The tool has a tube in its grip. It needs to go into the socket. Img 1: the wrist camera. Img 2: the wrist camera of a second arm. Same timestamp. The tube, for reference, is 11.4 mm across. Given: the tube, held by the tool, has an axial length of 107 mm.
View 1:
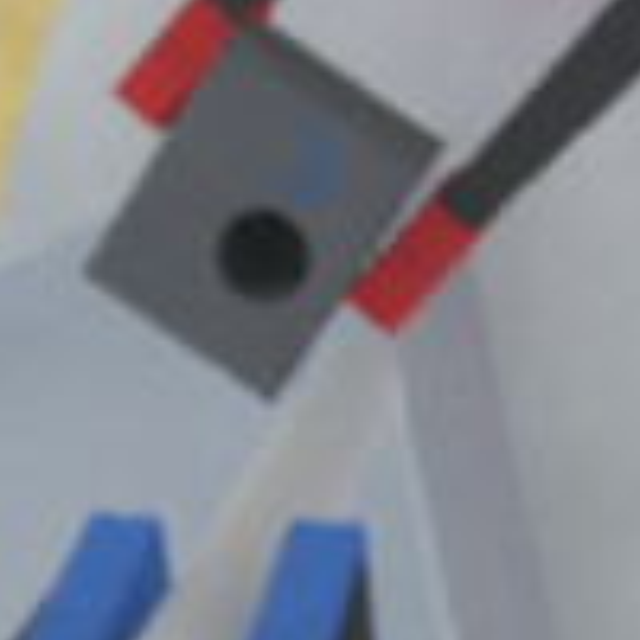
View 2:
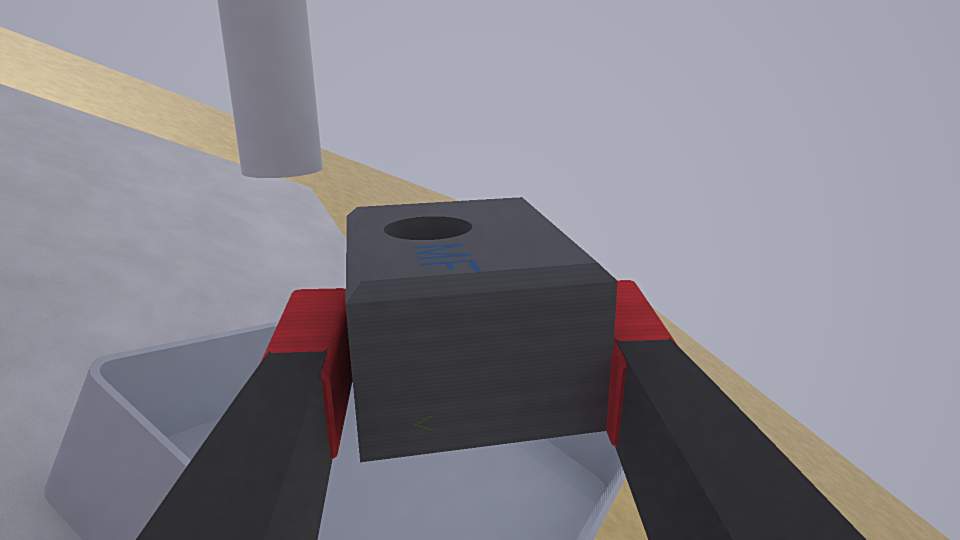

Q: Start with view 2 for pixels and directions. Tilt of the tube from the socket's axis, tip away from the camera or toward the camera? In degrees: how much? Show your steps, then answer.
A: If it were straight, the tube would be seen about 80° from end-on
It's seen about 80° from end-on
Its tail end leans 80 - 80 = 0°
=> 0°

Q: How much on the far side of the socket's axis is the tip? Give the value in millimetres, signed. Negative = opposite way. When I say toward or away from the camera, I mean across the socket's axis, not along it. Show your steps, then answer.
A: View 2: tip at [282, 170], socket at [428, 227]
View 1: tip at [359, 383], socket at [262, 256]
Let g be the gap along the axis, d the offset away from view 2's camera, and s the offset to the right in view 2
s ≈ -20.4 mm
In view 2 it looks 9.1 mm out along the axis: 0.96 g + 0.26 d + 0.03 s = 9.1
In view 1 it looks 2.5 mm out along the axis: 0.28 g + 0.93 d + 0.22 s = 2.5
Solving: g = 8.8 mm, d = 4.9 mm
=> +4.9

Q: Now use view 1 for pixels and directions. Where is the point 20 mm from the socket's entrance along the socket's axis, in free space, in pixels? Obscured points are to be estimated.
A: [230, 287]

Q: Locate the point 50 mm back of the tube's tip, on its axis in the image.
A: [289, 507]

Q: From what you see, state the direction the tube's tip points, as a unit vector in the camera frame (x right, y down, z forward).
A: [-0.03, -0.16, 0.99]

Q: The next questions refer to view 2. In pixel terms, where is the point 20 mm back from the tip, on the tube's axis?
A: [265, 23]

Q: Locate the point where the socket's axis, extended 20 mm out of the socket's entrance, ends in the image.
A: [422, 88]

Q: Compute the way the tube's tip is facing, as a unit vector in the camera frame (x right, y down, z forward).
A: [0.02, 0.94, 0.33]

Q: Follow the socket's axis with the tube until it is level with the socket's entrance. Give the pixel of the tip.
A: [289, 228]

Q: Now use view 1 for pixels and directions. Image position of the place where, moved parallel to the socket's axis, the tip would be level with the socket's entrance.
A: [369, 366]
